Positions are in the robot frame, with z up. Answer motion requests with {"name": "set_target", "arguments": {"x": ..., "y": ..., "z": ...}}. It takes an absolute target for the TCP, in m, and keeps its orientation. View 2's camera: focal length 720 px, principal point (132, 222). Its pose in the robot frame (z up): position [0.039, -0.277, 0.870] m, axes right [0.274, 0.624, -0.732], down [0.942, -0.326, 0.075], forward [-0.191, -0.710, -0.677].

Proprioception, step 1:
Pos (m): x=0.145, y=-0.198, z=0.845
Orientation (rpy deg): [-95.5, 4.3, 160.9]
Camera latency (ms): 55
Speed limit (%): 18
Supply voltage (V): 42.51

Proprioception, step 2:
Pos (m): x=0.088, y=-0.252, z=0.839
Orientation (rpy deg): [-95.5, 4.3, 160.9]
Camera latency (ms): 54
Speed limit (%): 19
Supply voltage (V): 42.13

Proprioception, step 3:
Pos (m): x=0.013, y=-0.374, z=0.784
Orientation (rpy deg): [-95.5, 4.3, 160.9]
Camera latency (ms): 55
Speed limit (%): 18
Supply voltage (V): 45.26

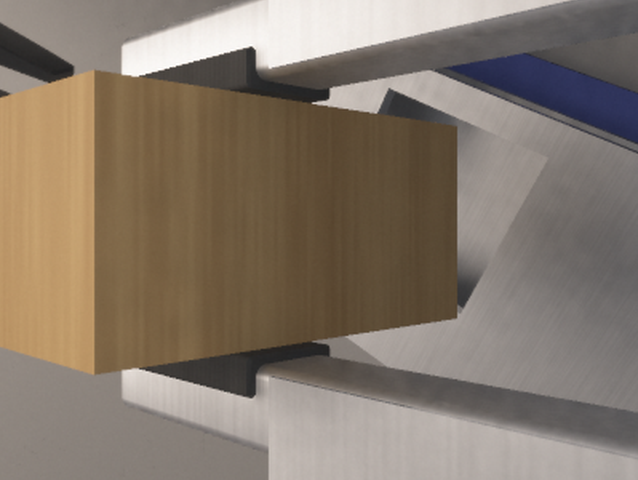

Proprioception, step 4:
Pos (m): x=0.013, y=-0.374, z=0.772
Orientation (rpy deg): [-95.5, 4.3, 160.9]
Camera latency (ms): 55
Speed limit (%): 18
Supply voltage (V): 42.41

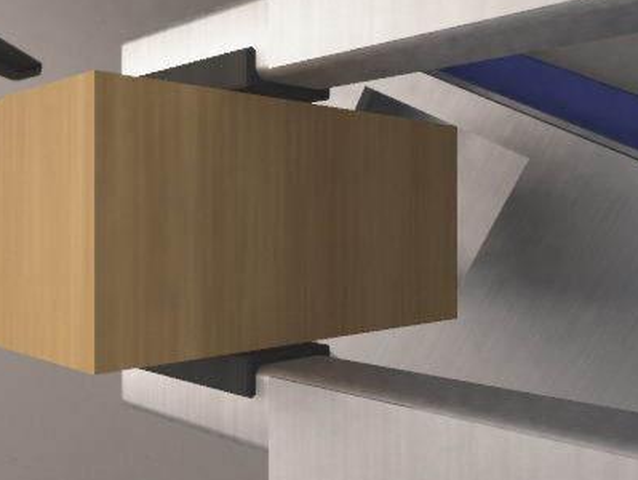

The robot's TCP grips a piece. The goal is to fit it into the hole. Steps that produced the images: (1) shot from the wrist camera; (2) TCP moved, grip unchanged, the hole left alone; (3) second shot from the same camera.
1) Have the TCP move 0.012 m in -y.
{"name": "set_target", "arguments": {"x": 0.013, "y": -0.386, "z": 0.772}}
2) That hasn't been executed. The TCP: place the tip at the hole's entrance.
{"name": "set_target", "arguments": {"x": 0.008, "y": -0.378, "z": 0.748}}
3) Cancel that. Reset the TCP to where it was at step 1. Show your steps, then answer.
Now at x=0.013, y=-0.374, z=0.772
Move by x=0.132, y=0.176, z=0.073
x: 0.013 + 0.132 = 0.145
y: -0.374 + 0.176 = -0.198
z: 0.772 + 0.073 = 0.845
Answer: {"name": "set_target", "arguments": {"x": 0.145, "y": -0.198, "z": 0.845}}
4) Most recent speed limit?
18%
